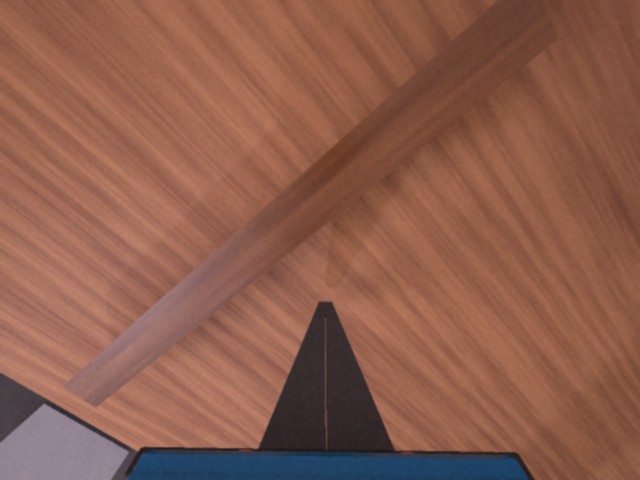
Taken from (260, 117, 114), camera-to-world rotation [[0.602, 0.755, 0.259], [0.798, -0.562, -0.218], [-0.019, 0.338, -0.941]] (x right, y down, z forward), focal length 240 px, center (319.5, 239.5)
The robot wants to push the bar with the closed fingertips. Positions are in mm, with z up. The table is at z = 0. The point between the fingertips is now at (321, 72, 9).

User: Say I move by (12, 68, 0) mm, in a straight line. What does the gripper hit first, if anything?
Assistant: Nothing

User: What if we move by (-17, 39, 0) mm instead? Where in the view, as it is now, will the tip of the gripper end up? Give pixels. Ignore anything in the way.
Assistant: (371, 241)

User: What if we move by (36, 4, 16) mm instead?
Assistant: (376, 372)

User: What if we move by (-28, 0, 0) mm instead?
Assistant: (291, 269)

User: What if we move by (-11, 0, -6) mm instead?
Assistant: (313, 287)

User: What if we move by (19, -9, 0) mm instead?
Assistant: (333, 340)
